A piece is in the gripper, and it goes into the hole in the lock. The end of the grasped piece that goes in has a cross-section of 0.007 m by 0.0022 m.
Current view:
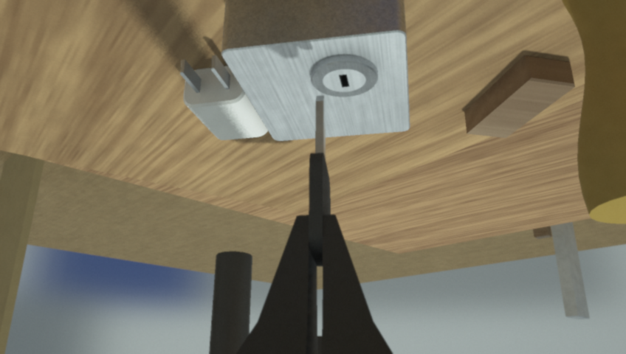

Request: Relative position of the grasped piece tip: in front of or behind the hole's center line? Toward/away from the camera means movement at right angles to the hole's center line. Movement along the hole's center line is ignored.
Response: In front
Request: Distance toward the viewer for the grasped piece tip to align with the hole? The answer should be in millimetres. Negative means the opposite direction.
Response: -10.0
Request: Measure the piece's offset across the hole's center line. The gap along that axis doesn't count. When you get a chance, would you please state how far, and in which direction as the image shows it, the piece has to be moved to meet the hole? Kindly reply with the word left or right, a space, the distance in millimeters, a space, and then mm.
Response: right 6.8 mm
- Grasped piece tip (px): (320, 97)
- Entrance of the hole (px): (344, 80)
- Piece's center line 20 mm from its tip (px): (320, 164)
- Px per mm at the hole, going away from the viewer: 1.8
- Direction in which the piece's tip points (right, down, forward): [0.01, -0.93, 0.36]
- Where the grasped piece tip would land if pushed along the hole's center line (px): (320, 62)
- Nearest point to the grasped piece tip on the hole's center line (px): (344, 114)
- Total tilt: 0 deg
